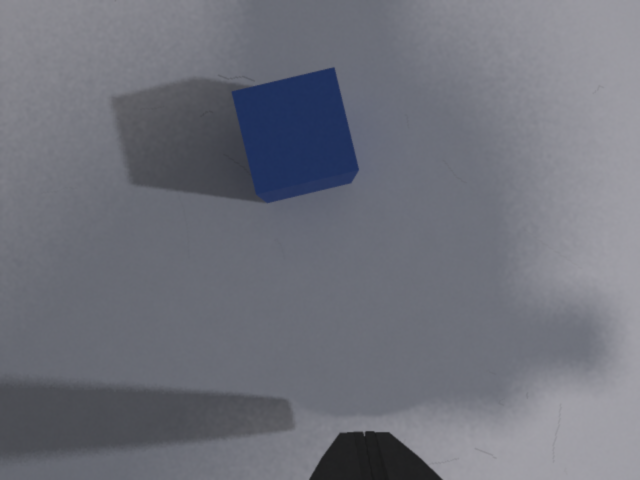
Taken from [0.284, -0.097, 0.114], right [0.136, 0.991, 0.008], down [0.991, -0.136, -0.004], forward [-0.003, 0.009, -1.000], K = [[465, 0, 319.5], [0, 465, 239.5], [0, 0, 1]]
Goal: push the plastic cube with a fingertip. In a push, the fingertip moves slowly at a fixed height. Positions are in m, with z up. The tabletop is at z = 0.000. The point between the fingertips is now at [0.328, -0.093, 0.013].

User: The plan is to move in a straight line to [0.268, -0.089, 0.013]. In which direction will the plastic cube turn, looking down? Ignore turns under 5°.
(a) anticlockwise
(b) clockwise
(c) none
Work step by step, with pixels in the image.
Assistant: The push goes from [363, 445] to [343, 164].
In the image, it goes mostly up.
The center of mass is at [297, 142].
The push's line passes right of the center of mass.
Pushing up, right of the center of mass, turns it counterclockwise.
Answer: a

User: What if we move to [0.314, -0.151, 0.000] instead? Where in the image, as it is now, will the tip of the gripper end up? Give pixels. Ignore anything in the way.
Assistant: [111, 394]

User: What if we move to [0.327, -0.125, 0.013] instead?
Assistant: [215, 459]

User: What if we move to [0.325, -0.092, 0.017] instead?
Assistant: [366, 434]
